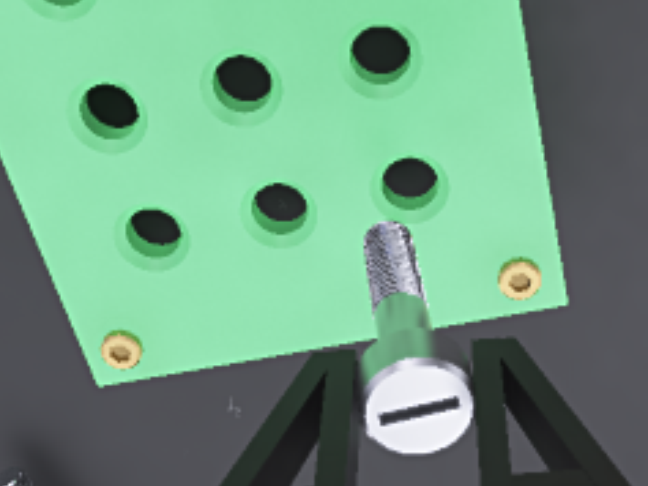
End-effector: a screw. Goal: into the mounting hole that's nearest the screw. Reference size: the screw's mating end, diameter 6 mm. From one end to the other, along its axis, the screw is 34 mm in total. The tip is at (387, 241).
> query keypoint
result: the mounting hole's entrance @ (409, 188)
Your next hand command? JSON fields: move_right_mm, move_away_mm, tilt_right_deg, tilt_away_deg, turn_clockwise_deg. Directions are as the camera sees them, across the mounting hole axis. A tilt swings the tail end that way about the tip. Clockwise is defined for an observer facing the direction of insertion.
{"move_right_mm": 2.4, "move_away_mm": -1.1, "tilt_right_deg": -6, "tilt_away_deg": 0, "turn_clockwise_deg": 0}
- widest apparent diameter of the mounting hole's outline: 58 px
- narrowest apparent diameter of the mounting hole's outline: 52 px
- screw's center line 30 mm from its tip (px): (414, 387)
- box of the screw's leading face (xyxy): [362, 219, 412, 263]
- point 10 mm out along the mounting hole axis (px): (408, 226)
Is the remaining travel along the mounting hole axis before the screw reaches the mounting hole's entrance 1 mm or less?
no
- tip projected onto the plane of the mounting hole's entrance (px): (389, 196)
